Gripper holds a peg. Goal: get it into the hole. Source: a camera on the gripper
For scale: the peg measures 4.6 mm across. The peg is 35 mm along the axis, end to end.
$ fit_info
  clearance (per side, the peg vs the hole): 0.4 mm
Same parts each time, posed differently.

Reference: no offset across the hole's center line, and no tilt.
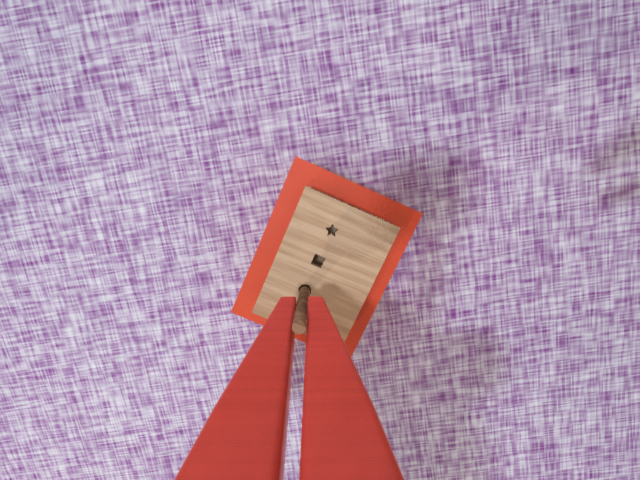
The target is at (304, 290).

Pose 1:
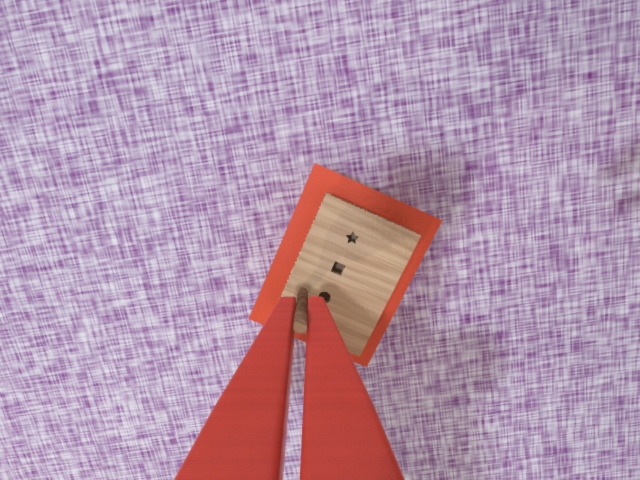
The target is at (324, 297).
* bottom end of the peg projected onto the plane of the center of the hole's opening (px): (302, 291)

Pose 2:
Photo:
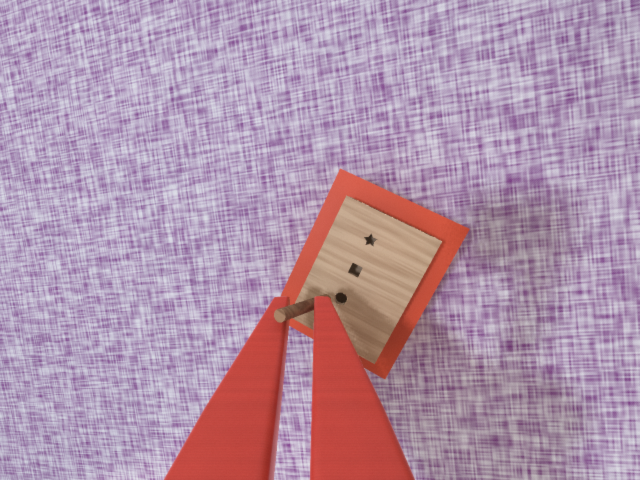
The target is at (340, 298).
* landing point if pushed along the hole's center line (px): (328, 296)

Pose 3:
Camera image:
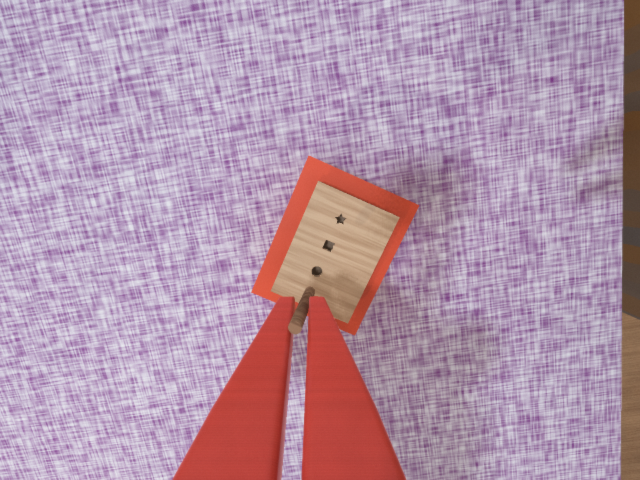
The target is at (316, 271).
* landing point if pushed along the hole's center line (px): (311, 275)

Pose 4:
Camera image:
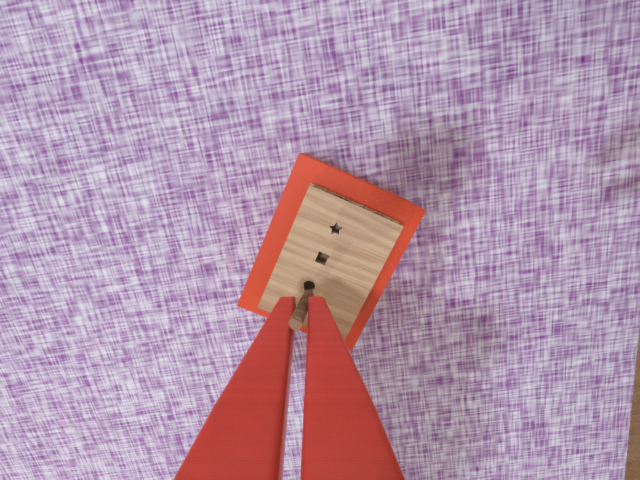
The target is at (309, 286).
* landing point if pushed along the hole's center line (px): (309, 289)

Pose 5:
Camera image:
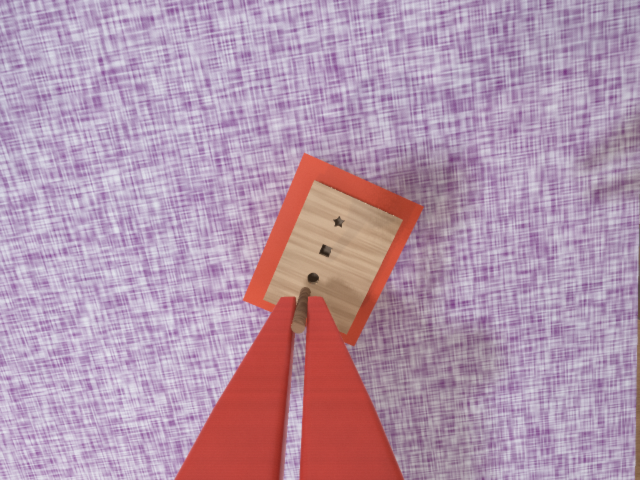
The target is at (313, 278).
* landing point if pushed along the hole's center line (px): (306, 283)
